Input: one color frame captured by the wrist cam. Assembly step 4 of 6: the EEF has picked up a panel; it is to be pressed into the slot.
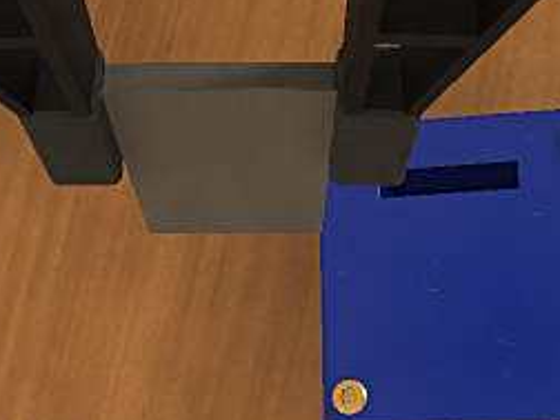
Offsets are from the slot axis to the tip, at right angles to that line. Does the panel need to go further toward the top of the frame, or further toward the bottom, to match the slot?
Further toward the top
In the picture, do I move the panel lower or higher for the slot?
Move it higher in the picture.
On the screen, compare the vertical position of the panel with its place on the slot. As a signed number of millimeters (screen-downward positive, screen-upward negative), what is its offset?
+17.9 mm
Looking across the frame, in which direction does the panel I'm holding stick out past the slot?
To the left.
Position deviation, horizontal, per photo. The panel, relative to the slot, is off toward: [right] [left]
Left
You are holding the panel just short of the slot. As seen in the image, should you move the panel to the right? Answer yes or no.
Yes
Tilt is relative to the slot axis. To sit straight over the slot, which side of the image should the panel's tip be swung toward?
Right
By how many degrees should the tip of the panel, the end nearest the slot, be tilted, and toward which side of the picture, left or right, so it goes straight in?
15° to the right
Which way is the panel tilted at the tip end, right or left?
Left
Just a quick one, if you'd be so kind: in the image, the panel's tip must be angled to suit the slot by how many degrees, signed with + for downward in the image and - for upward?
-9°
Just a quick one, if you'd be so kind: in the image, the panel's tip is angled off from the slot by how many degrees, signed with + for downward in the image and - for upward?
+9°
